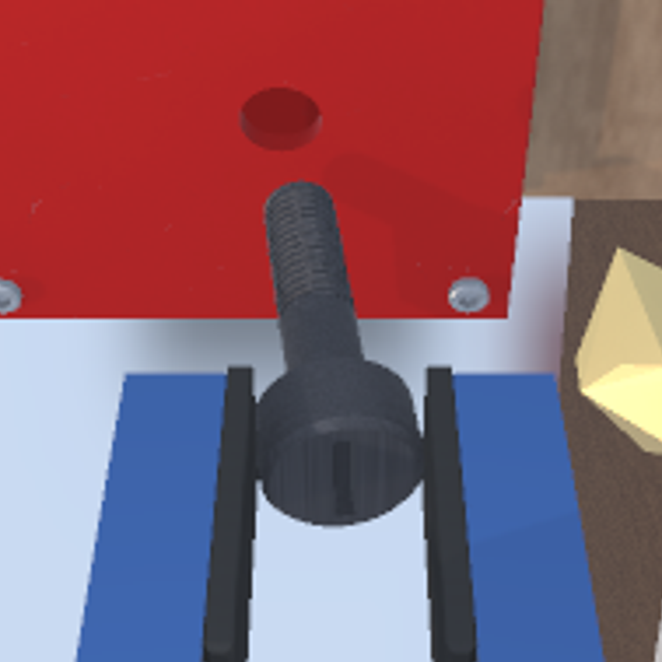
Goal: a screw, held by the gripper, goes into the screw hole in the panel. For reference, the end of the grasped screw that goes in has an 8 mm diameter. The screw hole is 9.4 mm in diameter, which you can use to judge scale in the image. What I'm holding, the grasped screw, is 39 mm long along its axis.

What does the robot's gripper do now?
Swing the screw's tail end 7 degrees left and 4 degrees farther from the camera, pivoting on its leading end. Shift the screw 2.4 mm left and 3.6 mm closer to the camera. Then push it straight in.
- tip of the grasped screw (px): [298, 207]
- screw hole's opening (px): [280, 120]
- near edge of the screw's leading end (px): [299, 179]
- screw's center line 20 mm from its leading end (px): [319, 332]
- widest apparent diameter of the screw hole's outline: 82 px
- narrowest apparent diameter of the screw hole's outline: 63 px
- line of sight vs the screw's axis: 39 degrees
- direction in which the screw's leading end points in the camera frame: [-0.13, -0.69, 0.71]
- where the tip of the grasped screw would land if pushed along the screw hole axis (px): [300, 144]
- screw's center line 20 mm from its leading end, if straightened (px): [294, 342]
